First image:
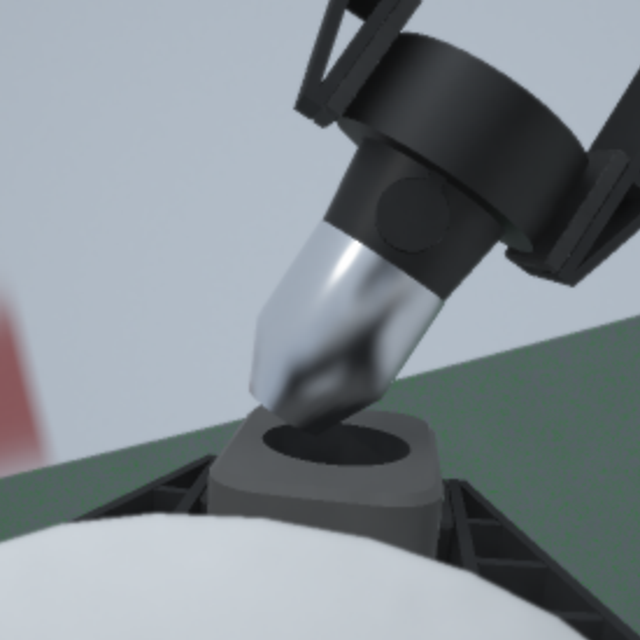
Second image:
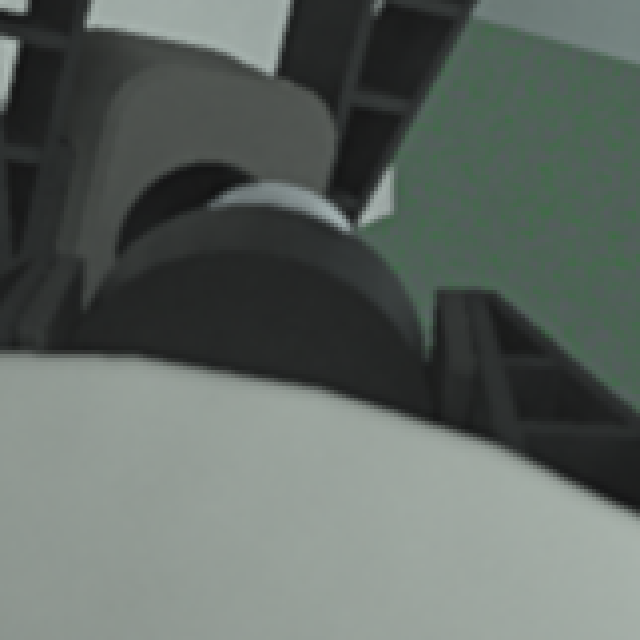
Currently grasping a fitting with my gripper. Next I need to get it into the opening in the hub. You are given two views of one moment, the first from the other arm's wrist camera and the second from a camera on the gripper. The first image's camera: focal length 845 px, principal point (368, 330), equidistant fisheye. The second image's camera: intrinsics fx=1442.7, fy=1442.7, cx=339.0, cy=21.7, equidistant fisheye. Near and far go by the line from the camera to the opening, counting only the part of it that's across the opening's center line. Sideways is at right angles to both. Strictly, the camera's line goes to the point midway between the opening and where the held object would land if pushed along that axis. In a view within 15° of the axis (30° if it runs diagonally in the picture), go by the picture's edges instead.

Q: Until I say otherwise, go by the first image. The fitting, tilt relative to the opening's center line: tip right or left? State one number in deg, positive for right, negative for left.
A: -29

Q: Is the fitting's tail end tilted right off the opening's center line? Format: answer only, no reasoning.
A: Yes

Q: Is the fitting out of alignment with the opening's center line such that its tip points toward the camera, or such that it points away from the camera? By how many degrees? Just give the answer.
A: Toward, 4°

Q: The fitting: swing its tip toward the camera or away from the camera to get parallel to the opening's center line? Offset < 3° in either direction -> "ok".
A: Away

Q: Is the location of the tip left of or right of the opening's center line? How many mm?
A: Left, 7 mm

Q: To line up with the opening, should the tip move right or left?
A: Right

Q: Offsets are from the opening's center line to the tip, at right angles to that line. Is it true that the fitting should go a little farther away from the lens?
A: Yes
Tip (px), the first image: (283, 411)
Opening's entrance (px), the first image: (336, 442)
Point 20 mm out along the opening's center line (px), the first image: (349, 290)
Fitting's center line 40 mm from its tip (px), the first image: (457, 150)
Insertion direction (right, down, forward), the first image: [-0.09, 0.98, 0.15]
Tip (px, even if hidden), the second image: (276, 246)
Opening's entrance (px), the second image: (199, 247)
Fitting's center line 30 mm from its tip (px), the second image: (256, 349)
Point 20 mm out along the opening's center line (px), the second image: (279, 309)
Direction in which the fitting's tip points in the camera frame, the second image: [0.02, -0.16, 0.99]
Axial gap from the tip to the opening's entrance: 4 mm
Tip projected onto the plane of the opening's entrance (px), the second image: (260, 236)
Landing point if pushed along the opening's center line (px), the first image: (281, 441)
